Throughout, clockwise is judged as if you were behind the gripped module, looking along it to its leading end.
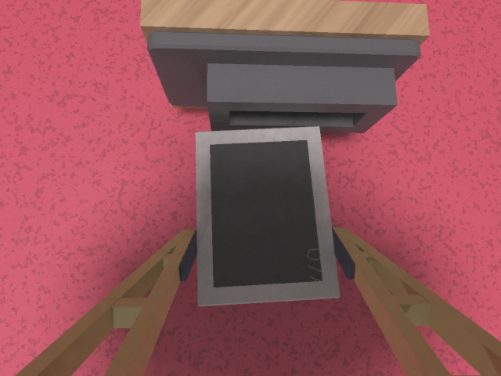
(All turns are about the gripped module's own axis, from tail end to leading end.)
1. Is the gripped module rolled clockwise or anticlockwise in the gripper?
Clockwise

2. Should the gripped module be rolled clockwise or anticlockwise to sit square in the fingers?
Anticlockwise
